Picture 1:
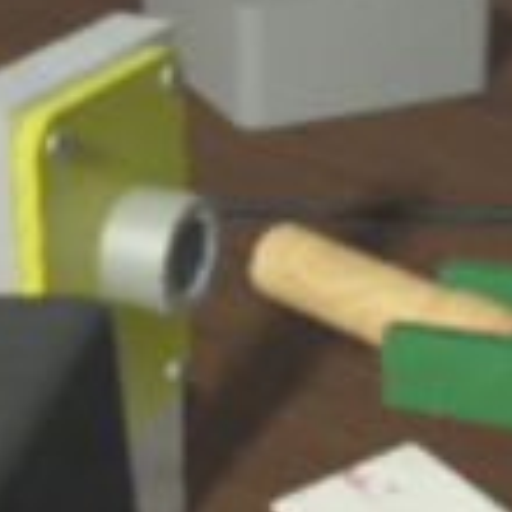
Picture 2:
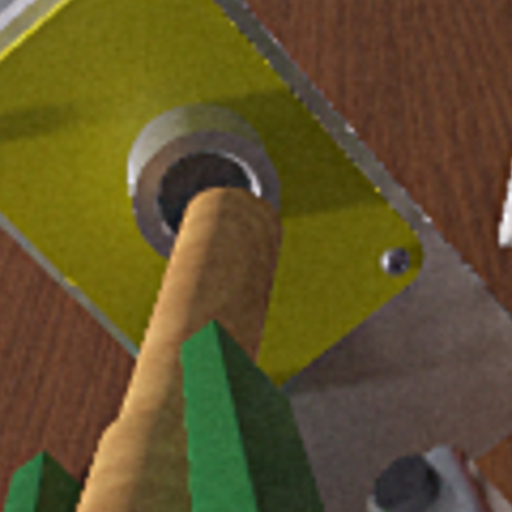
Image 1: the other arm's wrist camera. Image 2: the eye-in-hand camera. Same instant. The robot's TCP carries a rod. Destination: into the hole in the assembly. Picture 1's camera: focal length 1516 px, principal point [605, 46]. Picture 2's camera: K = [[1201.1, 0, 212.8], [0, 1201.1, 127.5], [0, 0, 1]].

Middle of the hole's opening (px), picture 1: [193, 255]
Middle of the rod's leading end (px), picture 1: [280, 259]
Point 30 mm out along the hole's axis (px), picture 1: [340, 284]
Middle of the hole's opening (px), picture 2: [207, 200]
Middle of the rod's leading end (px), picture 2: [233, 227]
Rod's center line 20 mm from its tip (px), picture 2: [208, 324]
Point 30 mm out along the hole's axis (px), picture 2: [234, 290]
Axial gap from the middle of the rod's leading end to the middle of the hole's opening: 16.4 mm
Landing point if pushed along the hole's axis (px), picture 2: [218, 183]
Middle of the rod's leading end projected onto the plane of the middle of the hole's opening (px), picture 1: [201, 244]

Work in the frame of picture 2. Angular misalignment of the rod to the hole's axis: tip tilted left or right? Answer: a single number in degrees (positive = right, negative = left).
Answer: 20

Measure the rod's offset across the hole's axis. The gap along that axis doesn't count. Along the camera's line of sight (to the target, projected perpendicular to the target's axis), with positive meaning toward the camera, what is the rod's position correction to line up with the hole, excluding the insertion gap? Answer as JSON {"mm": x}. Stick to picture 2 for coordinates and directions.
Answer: {"mm": -2.1}

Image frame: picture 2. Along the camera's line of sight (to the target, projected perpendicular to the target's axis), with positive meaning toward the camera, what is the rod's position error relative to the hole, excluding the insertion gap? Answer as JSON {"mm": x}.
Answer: {"mm": 2.1}

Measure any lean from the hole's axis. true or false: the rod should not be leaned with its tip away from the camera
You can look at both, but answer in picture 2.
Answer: false

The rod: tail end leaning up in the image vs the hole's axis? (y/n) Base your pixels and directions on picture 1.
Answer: No

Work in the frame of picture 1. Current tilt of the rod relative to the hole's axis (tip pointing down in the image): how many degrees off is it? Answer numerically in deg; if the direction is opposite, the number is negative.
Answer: -10

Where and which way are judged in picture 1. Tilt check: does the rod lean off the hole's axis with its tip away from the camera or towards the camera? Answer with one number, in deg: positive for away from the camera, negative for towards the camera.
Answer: 19

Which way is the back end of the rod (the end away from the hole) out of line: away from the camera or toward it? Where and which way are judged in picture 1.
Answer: Toward it
